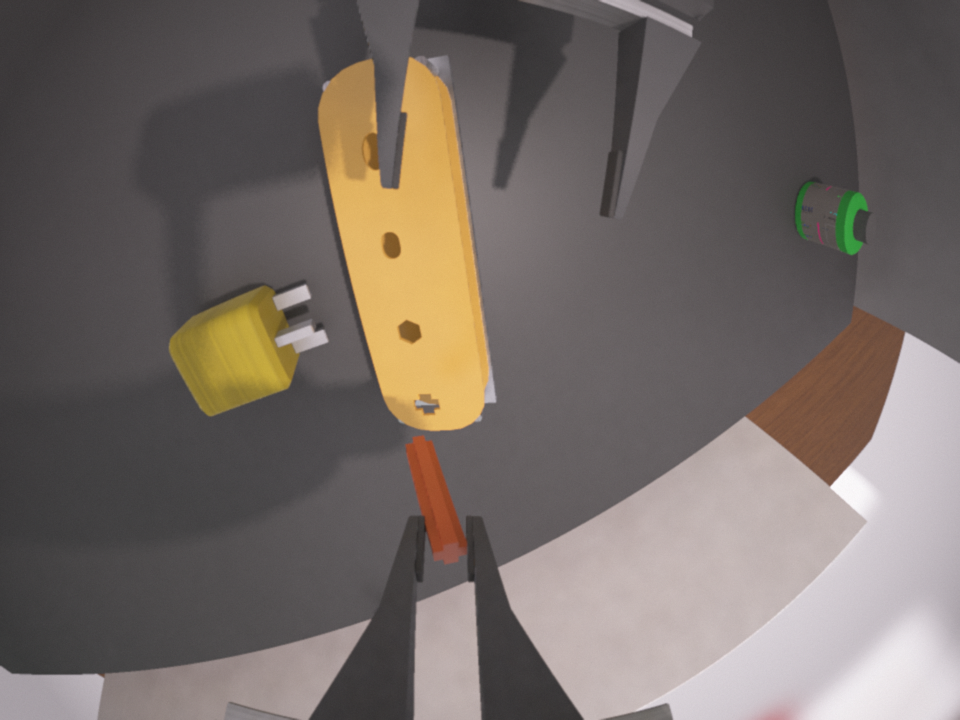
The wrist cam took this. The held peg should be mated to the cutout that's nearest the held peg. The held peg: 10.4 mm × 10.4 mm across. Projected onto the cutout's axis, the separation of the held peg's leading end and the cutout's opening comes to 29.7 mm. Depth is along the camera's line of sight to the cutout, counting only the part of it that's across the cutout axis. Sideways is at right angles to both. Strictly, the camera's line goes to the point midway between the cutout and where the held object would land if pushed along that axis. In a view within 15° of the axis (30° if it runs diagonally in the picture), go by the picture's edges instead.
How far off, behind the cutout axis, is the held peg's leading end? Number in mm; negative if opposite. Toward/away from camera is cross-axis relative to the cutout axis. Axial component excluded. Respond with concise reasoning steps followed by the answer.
Leading end at (419, 446), cutout at (426, 405)
Gap along the axis ≈ 29.7 mm
Pushed straight in, it lands at (434, 402)
Its miss has a component of 5.0 px toward the viewer
Scale that way ≈ 1.74 px/mm
Offset = 5.0 / 1.74 = 2.9 mm
Answer: -2.9
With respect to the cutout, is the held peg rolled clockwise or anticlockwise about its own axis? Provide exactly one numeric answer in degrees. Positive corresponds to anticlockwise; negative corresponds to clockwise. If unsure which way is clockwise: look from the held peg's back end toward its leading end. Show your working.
Across its leading end, its midline runs from (405, 448) to (432, 444)
Matched to the cutout, that would run from (406, 450) to (431, 443)
So it's rolled about 10° clockwise
Answer: -10
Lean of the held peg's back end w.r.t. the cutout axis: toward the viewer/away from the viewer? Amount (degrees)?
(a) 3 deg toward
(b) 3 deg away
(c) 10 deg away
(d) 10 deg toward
d
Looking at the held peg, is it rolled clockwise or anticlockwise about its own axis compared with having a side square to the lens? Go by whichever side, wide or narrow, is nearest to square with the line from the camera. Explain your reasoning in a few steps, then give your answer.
Across its leading end, its midline runs from (405, 448) to (432, 444)
Square to the camera, that would run from (406, 450) to (431, 443)
So it's rolled about 9° clockwise
Answer: Clockwise
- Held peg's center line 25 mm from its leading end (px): (431, 491)
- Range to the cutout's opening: 18.0 cm
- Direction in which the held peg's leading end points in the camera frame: [-0.30, -0.46, 0.84]
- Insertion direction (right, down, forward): [0.10, -0.50, 0.86]
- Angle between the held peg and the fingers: 14 deg
